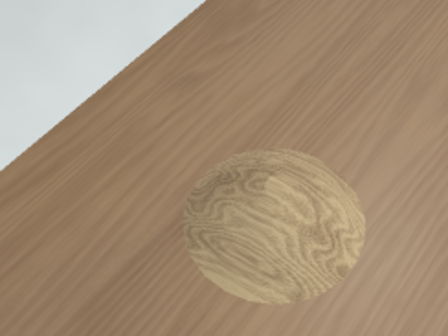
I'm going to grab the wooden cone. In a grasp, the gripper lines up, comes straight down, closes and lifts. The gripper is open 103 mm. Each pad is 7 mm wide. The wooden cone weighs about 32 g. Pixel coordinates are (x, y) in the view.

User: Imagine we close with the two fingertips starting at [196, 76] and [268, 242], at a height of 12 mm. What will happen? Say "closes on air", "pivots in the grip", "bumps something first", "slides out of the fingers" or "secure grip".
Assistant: bumps something first
